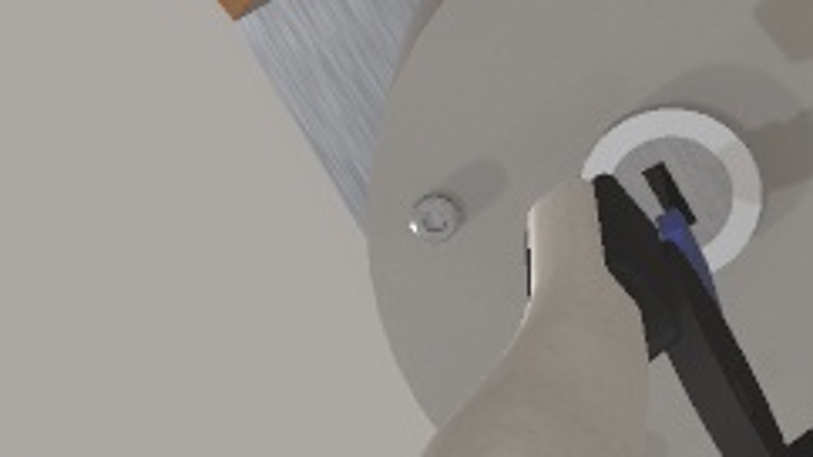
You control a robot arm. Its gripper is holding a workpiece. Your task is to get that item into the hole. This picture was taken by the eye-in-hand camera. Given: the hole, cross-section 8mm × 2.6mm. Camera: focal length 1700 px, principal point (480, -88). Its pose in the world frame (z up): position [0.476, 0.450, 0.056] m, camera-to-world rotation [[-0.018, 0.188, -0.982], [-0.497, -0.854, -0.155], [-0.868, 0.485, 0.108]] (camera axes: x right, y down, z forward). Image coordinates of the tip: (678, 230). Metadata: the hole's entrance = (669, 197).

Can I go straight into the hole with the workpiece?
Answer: Yes. It's lined up and straight, so push it straight in.
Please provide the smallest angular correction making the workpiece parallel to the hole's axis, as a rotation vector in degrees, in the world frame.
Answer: [0, 0, 0]
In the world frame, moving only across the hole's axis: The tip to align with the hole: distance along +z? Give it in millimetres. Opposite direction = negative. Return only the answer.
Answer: 0
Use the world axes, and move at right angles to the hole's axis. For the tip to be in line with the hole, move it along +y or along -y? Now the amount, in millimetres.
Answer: 0 mm
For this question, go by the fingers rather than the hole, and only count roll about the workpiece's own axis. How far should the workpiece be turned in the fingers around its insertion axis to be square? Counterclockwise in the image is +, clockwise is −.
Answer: 10°
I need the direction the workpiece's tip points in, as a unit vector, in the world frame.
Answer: [-1.00, 0.00, 0.00]
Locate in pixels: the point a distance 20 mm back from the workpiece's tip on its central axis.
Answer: (699, 312)
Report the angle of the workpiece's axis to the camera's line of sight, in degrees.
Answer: 22
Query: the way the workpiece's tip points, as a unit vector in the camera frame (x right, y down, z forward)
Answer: [0.02, -0.19, 0.98]
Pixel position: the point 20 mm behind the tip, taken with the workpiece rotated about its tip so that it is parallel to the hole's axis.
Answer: (699, 312)
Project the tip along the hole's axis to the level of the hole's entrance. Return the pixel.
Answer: (669, 196)
